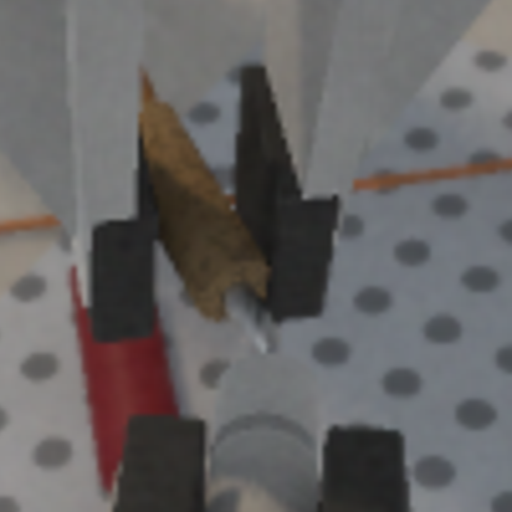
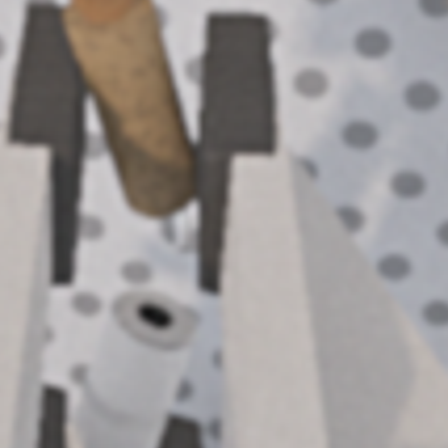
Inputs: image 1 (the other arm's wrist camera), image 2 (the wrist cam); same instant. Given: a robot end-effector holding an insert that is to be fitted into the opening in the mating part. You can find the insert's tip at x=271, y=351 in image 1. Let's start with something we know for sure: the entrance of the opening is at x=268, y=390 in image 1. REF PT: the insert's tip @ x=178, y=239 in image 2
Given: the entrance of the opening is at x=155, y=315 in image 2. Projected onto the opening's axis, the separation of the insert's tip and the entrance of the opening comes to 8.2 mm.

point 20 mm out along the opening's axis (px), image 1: x=275, y=265
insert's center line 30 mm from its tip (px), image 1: x=146, y=140
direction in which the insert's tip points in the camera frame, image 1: [0.44, 0.72, -0.54]
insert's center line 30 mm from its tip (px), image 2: x=112, y=19
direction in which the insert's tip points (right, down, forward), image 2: [0.22, 0.81, 0.54]
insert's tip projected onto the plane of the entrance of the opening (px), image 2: x=155, y=304
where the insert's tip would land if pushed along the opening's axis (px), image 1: x=267, y=406
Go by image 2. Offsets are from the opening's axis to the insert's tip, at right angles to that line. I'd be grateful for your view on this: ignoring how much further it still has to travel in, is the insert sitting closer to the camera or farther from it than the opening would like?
farther
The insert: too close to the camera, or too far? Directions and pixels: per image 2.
Too far
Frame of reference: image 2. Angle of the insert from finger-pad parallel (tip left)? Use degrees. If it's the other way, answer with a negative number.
-14
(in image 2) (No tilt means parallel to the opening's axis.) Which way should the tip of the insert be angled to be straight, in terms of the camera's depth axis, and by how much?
Toward the camera, 23°
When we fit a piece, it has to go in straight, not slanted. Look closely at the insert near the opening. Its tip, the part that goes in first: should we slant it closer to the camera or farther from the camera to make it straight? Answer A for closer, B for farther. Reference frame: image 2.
A
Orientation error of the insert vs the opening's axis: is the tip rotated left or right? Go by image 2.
right
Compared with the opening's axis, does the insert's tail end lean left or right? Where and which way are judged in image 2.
left
